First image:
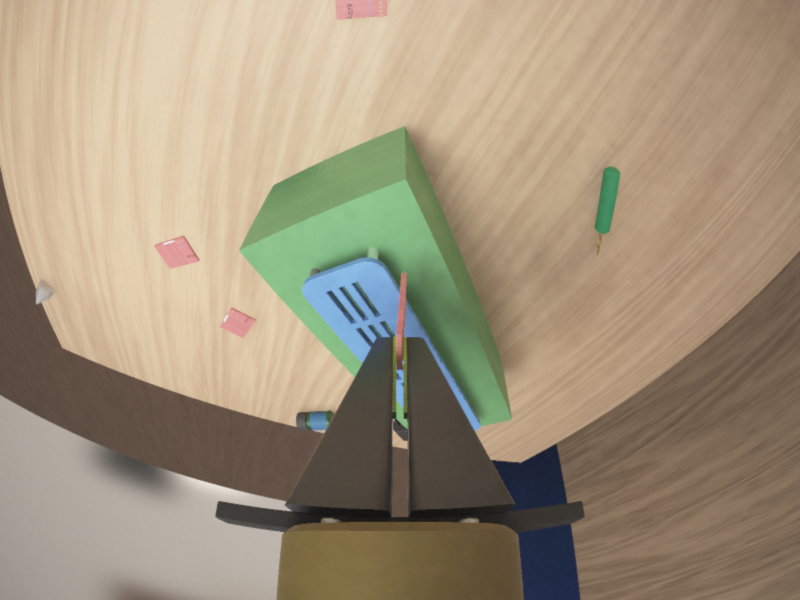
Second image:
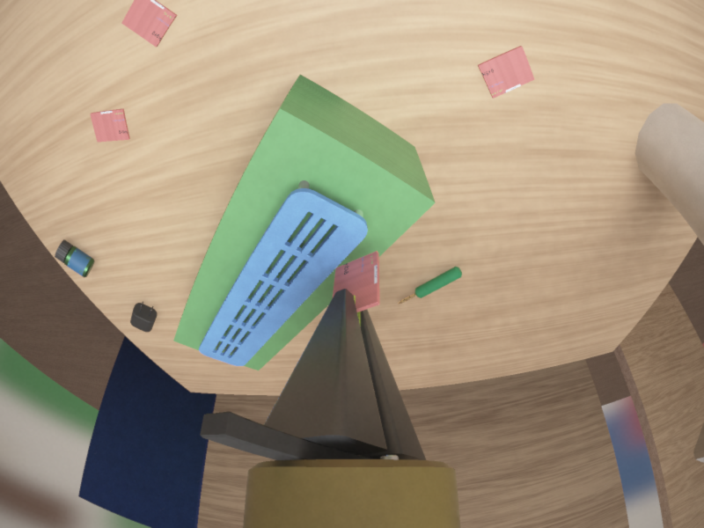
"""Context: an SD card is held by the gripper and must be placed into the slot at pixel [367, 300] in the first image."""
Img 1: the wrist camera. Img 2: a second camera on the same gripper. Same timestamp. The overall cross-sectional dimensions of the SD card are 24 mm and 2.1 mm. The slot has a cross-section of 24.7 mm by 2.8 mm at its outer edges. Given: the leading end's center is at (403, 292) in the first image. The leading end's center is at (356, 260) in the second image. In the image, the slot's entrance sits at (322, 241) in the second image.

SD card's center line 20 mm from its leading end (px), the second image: (355, 291)
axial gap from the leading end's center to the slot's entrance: 3.9 mm
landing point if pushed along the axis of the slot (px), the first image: (403, 286)
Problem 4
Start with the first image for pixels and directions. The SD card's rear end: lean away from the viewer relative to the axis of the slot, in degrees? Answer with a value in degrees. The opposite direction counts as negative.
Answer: +1.9
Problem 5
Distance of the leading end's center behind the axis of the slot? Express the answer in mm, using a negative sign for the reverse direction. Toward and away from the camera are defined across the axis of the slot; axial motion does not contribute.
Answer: -10.4
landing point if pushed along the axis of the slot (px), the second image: (356, 255)
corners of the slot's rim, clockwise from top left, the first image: (351, 284), (357, 282), (381, 316), (376, 317)
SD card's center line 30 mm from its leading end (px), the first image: (399, 349)
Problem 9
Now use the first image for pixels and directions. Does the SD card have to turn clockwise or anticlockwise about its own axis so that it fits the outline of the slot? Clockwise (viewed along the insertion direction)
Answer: anticlockwise
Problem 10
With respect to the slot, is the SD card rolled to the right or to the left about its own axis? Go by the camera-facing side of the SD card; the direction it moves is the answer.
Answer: right
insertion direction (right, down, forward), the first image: [0.01, -0.72, 0.69]
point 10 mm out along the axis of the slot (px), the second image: (321, 256)
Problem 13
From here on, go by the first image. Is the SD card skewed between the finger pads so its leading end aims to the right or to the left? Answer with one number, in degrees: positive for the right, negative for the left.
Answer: +3.3
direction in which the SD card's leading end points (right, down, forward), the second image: [0.05, -0.70, 0.71]
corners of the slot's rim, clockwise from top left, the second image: (333, 224), (338, 226), (312, 257), (307, 255)
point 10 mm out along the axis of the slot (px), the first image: (365, 317)
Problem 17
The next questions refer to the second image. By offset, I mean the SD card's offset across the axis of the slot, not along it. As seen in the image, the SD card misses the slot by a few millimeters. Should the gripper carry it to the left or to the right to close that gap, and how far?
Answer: To the left, 17.3 mm
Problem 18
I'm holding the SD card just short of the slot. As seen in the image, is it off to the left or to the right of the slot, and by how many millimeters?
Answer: To the right, 17.3 mm
